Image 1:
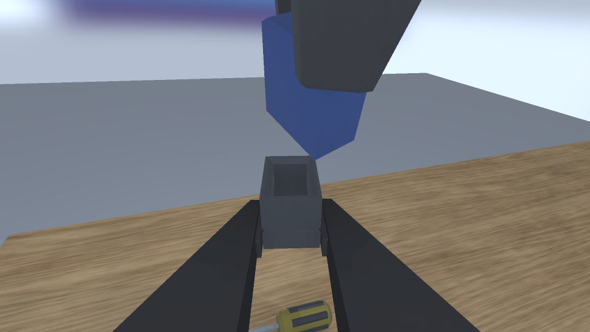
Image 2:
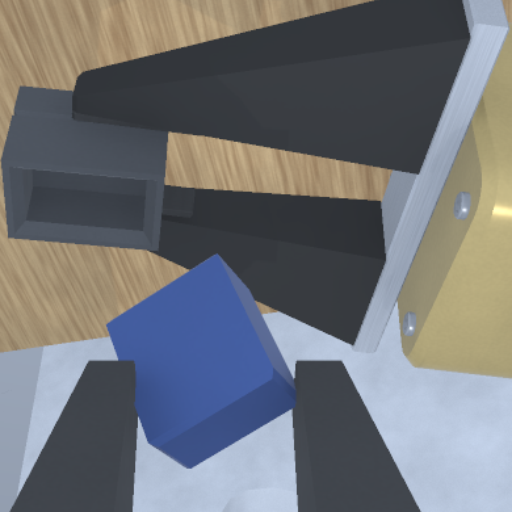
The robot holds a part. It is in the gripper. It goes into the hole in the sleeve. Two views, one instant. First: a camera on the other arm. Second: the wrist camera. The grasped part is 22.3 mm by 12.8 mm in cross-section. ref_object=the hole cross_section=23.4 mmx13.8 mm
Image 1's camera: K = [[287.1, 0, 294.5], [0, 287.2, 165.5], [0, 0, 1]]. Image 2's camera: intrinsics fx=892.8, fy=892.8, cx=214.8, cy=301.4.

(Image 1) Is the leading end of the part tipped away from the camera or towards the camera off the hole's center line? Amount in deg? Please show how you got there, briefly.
If it were straight, the part would be seen about 68° from end-on
It's seen about 48° from end-on
Its back end leans 68 - 48 = 20° towards the camera, so its leading end points away from the camera
Answer: away, 20 degrees
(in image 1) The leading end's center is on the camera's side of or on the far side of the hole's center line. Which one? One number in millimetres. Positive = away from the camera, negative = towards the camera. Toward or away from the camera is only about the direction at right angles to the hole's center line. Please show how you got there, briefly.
Image 1: leading end at x=308, y=127, hole at x=290, y=174
Image 2: leading end at x=177, y=302, hole at x=83, y=207
Let g be the gap along the axis, d the offset away from image 1's camera, and s the offset to the right in image 1
s ≈ 5.6 mm
In image 1 it looks 12.6 mm out along the axis: 0.86 g + 0.51 d - 0.02 s = 12.6
In image 2 it looks 18.1 mm across the axis (right is positive): -1.0 d - 0.08 s = 18.1
Solving: g = 25.8 mm, d = -18.5 mm
Answer: -18.5
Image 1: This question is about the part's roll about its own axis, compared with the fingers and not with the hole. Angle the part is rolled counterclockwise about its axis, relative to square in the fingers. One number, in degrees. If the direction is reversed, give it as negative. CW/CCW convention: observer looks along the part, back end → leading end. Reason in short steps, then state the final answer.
Across its leading end, its midline runs from x=291, y=135 to x=323, y=120
Square in the fingers, that would run from x=288, y=128 to x=327, y=126
So it's rolled about 27° counterclockwise
Answer: 27
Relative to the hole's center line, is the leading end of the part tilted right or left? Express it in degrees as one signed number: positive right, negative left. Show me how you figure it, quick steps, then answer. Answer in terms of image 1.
Leading end at x=308, y=127
10 mm back along its center line: x=310, y=96
If it were straight, that would be at x=308, y=90
The difference has a component of 1.7 px right
At about 4.01 px/mm, that's 1.7 / 4.01 = 0.4 mm
Its back end leans asin(0.4 / 10) = 2° that way, so its leading end points left
Answer: -2
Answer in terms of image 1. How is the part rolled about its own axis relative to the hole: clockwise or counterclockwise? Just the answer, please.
counterclockwise
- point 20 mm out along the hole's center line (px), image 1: x=289, y=123
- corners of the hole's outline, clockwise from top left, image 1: x=273, y=160, x=307, y=159, x=311, y=191, x=270, y=192
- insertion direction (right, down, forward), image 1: [0.01, 0.87, 0.49]
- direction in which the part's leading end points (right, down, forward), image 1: [-0.03, 0.65, 0.76]
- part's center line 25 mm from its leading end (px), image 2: x=227, y=419
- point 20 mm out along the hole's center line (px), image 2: x=71, y=286
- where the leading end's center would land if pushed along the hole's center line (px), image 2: x=182, y=198
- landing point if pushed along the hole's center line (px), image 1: x=306, y=204
